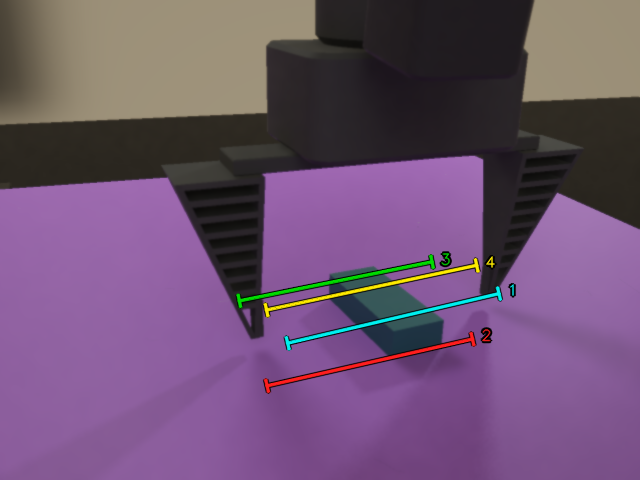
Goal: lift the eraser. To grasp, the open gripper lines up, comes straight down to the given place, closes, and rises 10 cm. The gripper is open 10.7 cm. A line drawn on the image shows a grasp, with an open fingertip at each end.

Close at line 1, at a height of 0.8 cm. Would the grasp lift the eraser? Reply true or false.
true

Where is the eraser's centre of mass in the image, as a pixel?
(381, 308)
